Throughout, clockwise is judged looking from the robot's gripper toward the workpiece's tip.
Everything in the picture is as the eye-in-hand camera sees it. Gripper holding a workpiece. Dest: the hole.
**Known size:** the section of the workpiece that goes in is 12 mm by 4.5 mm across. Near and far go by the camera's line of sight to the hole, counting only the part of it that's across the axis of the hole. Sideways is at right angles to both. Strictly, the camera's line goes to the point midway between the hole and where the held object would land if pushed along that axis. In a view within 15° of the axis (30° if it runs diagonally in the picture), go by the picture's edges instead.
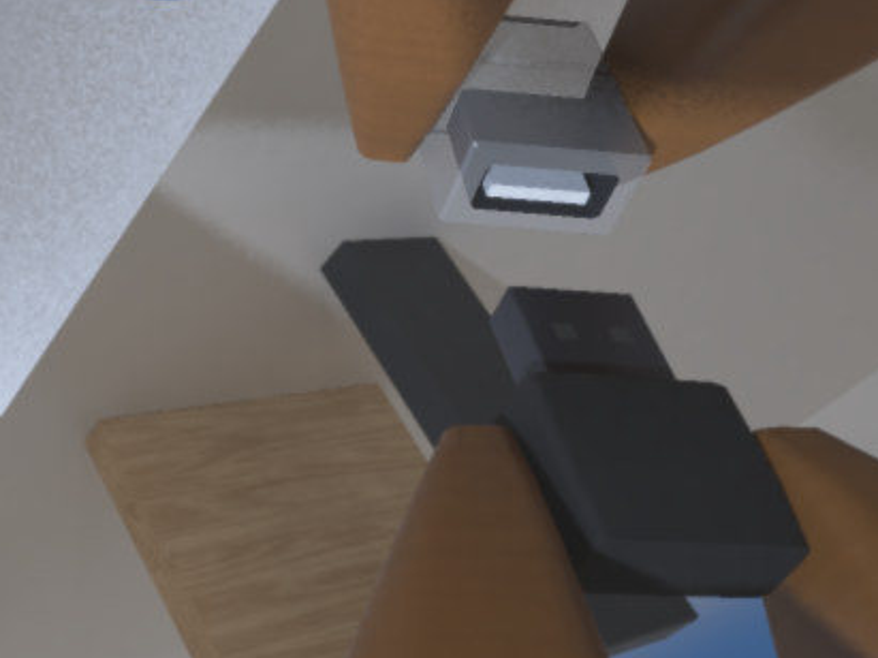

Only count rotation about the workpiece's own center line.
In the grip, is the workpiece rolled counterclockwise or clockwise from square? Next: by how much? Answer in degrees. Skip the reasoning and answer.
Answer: 10° clockwise
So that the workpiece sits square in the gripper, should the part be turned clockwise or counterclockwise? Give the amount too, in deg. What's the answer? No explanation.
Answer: 10° counterclockwise
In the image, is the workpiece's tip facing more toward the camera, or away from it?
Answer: Away
